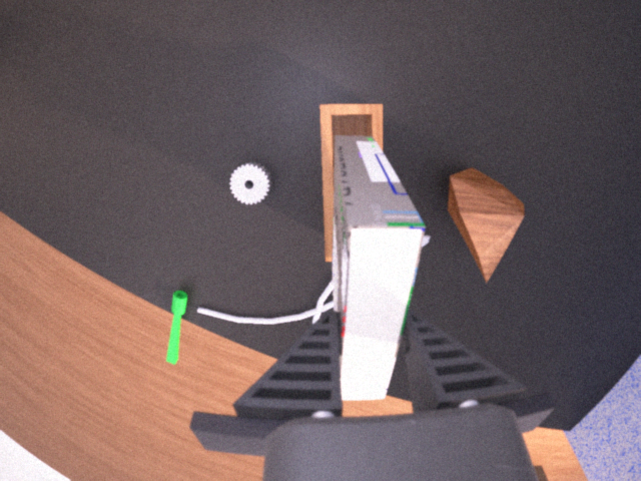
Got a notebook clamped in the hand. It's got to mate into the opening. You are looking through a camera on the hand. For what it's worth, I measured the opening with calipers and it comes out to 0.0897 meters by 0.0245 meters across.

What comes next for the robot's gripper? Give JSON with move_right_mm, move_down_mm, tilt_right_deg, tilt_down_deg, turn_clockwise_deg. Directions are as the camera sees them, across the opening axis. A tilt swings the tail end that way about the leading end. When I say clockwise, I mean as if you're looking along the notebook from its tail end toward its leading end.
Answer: {"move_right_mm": 1.5, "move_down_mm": -9.5, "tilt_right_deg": -2, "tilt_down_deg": -9, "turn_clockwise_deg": -2}
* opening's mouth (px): [352, 186]
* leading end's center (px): [350, 206]
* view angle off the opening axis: 13 degrees
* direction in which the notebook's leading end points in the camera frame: [0.00, -0.53, 0.85]
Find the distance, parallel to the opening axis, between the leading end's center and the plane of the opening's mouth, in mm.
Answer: Unclear from nearly end-on: roughly 3 to 25 mm. A side view would settle it.
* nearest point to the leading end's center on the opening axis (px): [353, 190]
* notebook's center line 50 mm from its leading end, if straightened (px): [356, 236]
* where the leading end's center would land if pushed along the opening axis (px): [350, 201]
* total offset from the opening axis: 9.6 mm
